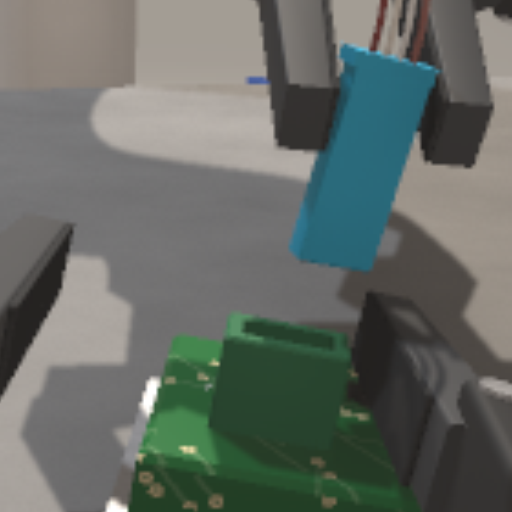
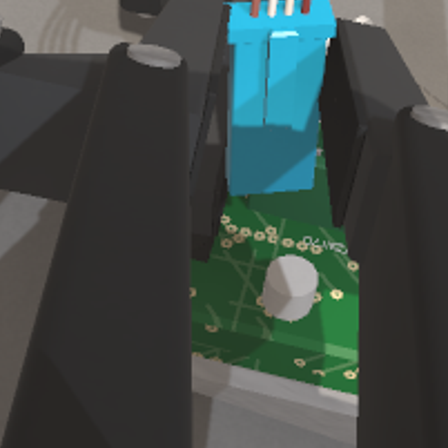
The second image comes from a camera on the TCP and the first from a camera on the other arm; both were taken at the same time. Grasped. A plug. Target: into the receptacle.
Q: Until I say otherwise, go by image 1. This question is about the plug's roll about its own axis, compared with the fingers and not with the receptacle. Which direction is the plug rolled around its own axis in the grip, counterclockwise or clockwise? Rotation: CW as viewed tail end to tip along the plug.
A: counterclockwise
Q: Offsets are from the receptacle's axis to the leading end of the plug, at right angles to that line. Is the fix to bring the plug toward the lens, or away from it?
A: Toward the lens, 15.4 mm.
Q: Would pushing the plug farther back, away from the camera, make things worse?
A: Yes
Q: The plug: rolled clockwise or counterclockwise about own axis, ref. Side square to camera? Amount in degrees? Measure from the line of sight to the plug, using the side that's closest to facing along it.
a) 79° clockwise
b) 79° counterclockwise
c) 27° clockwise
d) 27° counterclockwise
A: d
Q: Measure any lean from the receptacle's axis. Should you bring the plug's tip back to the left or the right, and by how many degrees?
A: The right, 5°
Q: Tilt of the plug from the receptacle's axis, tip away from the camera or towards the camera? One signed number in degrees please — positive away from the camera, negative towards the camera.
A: -1
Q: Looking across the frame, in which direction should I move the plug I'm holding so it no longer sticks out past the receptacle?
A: To the left.
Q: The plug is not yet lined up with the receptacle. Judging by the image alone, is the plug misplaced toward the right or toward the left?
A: Toward the right
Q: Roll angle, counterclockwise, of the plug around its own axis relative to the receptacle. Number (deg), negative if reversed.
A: 20
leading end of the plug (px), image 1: [329, 261]
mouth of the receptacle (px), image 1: [289, 334]
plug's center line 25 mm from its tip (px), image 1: [385, 82]
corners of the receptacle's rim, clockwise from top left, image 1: [243, 318], [334, 335], [336, 351], [241, 333]
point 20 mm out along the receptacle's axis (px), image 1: [322, 178]
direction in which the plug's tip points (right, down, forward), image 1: [-0.27, 0.92, 0.28]
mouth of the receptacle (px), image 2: [314, 141]
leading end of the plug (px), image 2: [269, 181]
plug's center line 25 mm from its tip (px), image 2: [278, 35]
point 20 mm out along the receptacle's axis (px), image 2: [336, 36]
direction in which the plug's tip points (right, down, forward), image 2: [-0.07, 0.78, 0.62]
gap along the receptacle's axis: 5.7 mm
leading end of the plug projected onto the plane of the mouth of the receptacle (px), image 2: [263, 210]
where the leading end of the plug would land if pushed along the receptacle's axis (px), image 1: [320, 300]
